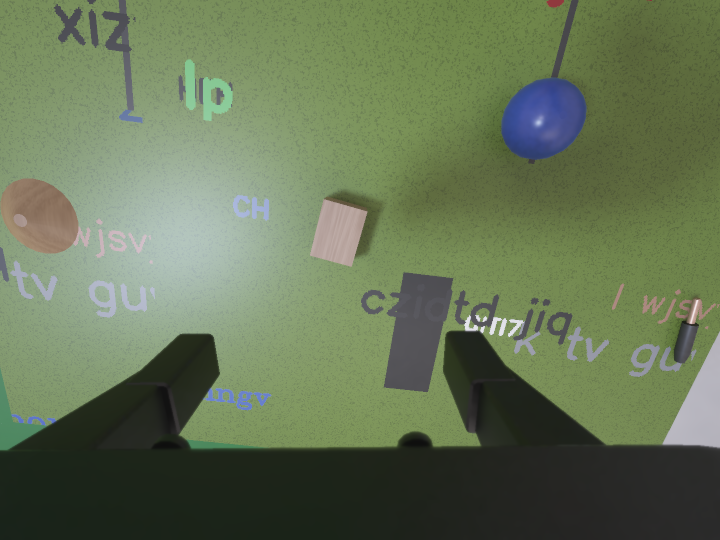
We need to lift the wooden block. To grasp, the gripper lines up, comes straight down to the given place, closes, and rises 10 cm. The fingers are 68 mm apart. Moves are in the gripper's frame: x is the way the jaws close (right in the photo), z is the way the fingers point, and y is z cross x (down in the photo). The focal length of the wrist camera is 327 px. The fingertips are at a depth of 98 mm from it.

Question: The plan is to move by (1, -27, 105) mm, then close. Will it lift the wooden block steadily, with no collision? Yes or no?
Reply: Yes
